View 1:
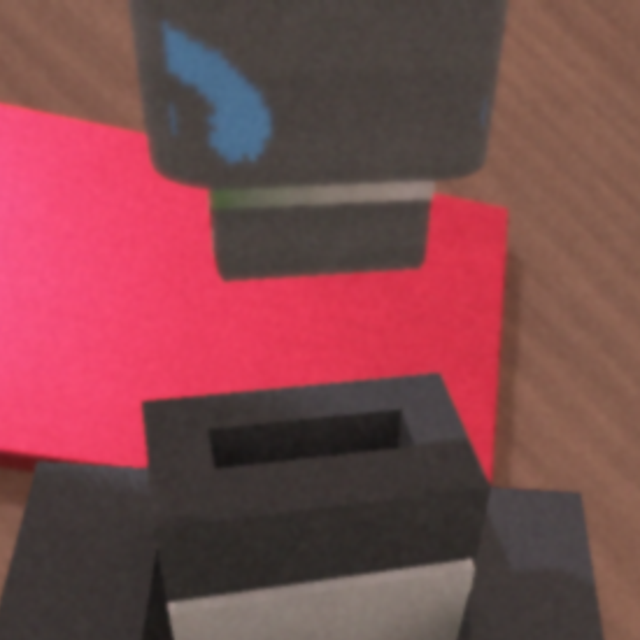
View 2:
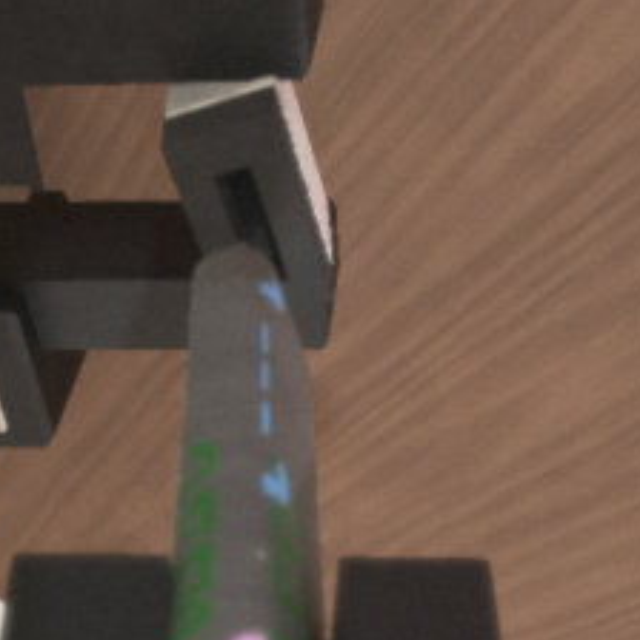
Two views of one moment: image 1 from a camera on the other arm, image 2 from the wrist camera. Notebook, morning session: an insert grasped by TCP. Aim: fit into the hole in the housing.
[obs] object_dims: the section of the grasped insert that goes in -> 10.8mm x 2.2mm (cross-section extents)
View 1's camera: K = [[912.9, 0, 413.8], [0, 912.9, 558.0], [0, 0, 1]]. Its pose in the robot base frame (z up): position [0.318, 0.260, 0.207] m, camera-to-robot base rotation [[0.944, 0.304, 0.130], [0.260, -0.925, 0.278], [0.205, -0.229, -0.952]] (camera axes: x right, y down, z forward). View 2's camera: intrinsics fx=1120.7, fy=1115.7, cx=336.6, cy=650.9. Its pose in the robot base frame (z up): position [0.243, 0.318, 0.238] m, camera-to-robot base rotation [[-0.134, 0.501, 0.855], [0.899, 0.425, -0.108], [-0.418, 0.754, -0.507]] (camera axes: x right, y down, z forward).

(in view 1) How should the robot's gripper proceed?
It's lined up and straight, so guide it straight in.
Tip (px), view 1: (320,265)
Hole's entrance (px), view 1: (312,437)
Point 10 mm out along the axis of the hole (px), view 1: (312,295)
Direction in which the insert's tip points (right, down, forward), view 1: [-0.08, 0.66, 0.74]
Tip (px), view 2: (254,295)
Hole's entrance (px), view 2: (252,230)
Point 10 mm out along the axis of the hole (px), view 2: (252,282)
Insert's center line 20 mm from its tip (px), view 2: (254,425)
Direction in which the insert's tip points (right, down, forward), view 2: [-0.05, -0.73, 0.68]
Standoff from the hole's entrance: 11.7 mm
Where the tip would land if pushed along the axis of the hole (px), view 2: (254,234)
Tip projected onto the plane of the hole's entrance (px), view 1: (318,436)

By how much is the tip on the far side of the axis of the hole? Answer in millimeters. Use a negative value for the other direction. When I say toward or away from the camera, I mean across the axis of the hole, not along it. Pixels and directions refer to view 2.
0.4
